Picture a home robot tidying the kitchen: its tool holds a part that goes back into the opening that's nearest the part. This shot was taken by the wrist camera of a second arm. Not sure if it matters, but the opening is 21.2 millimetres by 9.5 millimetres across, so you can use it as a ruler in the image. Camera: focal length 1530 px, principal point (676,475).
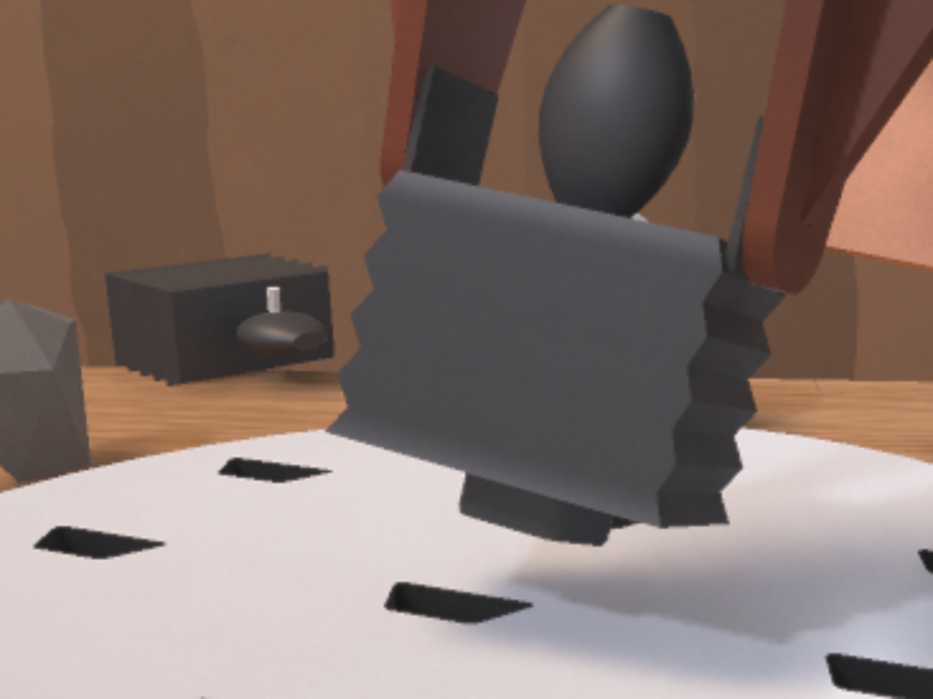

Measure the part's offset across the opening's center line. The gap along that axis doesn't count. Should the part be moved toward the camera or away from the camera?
away from the camera
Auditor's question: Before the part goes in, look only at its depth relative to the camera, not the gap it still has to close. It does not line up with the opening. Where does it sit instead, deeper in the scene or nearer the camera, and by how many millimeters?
Nearer the camera, 7.0 mm
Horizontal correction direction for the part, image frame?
left
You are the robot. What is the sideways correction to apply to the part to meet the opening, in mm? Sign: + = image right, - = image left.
-9.5 mm
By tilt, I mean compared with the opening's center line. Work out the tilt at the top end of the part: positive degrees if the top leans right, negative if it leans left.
+16°
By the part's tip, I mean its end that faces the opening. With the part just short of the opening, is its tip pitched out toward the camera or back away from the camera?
Out toward the camera
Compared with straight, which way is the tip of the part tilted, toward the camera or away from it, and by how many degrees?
Toward the camera, 10°
